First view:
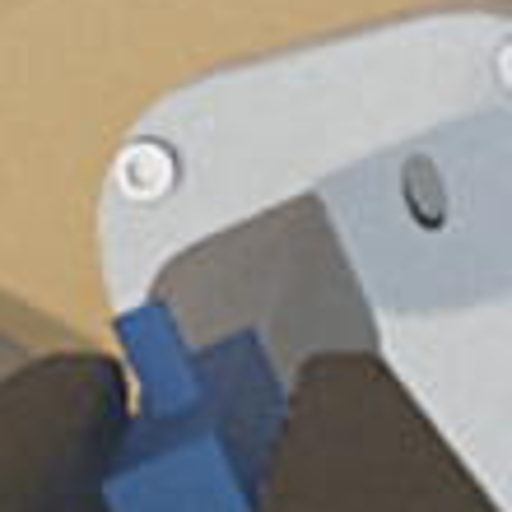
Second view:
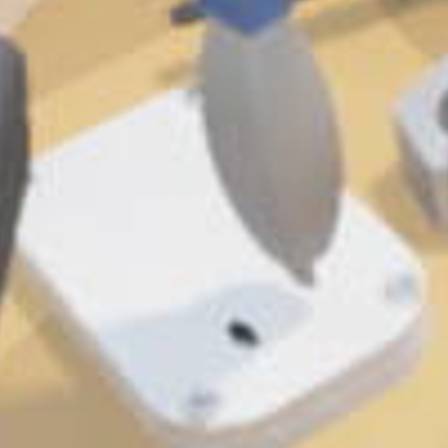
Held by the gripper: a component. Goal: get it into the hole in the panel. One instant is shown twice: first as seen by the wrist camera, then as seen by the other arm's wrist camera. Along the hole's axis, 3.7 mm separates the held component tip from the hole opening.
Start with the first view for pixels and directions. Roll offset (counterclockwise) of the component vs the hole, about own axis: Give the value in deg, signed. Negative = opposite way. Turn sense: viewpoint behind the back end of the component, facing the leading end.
9
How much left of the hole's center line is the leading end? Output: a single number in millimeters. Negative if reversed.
10
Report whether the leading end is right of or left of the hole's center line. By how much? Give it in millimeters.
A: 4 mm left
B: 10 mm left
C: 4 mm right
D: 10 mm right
B
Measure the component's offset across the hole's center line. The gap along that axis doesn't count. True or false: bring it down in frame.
False
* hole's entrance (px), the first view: (424, 192)
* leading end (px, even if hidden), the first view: (297, 240)
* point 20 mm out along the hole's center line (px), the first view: (414, 255)
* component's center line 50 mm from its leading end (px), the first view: (222, 452)
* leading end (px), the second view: (302, 278)
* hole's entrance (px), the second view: (242, 334)
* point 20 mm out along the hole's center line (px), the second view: (215, 226)
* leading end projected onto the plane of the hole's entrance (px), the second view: (306, 297)
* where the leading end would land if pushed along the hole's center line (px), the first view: (301, 228)
